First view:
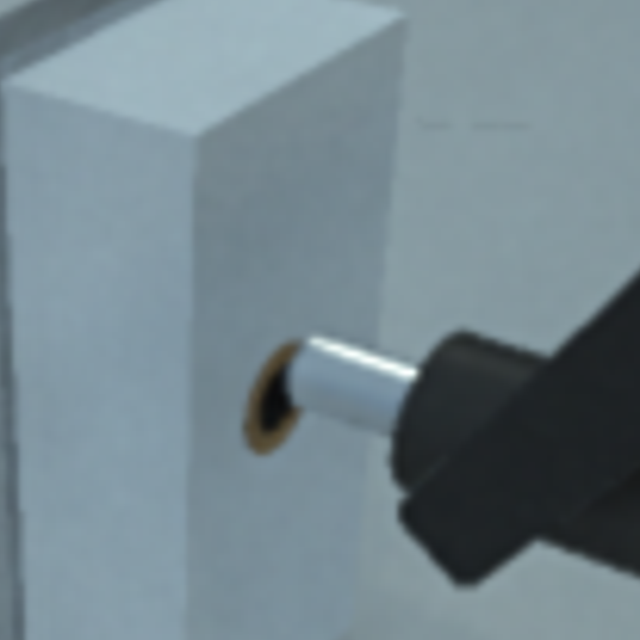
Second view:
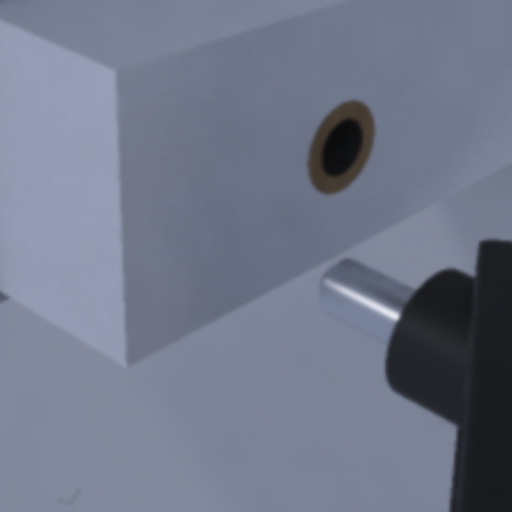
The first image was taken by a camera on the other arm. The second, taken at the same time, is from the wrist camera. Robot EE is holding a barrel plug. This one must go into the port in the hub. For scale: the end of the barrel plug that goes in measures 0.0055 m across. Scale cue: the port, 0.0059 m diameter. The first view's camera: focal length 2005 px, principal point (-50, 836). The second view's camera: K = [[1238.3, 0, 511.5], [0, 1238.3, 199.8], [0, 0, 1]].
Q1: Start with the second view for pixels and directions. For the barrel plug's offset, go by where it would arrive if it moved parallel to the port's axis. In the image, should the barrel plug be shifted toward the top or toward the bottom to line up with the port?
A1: Toward the top

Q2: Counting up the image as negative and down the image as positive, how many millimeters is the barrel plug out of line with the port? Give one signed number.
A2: +11.6 mm

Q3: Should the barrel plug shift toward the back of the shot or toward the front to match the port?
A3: Toward the back

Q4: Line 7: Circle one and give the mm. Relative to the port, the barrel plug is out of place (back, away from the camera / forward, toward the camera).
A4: Forward, toward the camera, 2.4 mm

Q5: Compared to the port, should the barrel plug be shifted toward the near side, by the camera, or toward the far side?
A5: Toward the far side, 2.4 mm.
